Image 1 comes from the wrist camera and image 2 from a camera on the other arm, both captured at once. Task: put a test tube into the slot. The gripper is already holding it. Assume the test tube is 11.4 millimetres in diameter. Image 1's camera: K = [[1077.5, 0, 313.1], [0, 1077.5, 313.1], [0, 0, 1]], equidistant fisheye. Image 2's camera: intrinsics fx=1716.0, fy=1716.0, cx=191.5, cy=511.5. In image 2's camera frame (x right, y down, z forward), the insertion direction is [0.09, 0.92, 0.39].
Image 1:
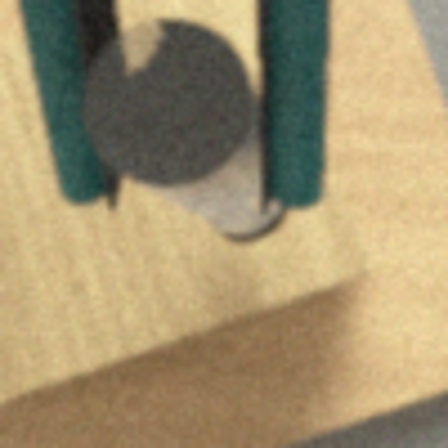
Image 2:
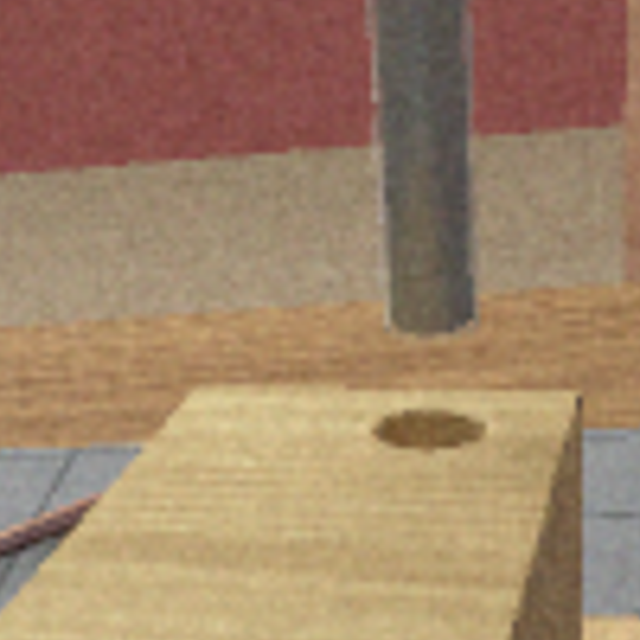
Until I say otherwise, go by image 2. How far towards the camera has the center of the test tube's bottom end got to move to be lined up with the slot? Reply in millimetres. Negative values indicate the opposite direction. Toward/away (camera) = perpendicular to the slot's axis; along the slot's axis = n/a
0.1
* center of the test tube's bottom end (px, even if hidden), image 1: [240, 192]
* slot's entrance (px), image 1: [244, 197]
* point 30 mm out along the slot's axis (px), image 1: [228, 178]
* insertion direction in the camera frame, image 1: [0.00, -0.03, 1.00]
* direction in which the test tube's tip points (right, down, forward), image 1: [0.00, -0.03, 1.00]
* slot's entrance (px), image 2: [433, 427]
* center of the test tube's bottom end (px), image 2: [432, 330]
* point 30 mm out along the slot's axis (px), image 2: [422, 184]
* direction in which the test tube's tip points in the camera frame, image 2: [0.09, 0.92, 0.39]
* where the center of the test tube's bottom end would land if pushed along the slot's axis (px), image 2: [436, 427]
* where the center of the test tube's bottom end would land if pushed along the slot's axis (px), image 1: [246, 199]
